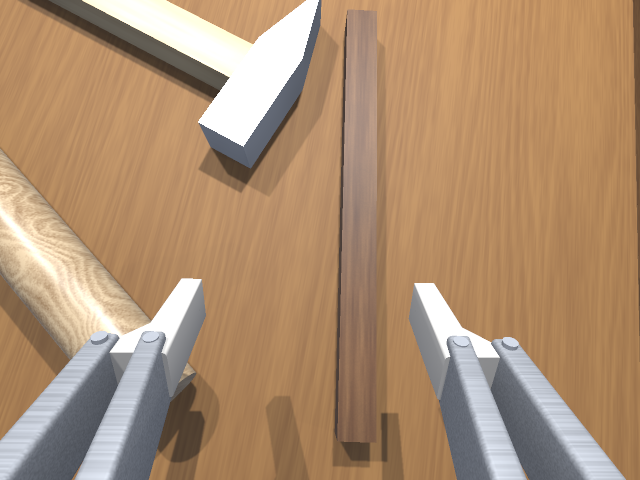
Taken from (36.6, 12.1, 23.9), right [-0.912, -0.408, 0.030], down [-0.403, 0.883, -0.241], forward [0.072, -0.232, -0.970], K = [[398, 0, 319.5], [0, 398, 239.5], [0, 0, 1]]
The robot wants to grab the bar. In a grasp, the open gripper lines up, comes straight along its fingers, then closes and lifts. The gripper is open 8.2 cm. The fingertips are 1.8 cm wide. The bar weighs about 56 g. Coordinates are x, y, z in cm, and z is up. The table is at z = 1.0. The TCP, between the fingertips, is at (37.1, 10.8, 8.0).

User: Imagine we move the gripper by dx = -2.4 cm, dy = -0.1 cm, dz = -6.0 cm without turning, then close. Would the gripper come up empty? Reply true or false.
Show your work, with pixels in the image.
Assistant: Open fingertips: (272, 324) and (424, 327)
Their height above the table: 1.0 cm
Way in: clear.
The fingers overlap it by 2.0 cm from their tips.
Width at the pads: 1.9 cm
Once gripped, the pads press on it head-on.
Weight: about 56 g
Center of mass: (357, 202)
The pads can hold that.
Answer: false
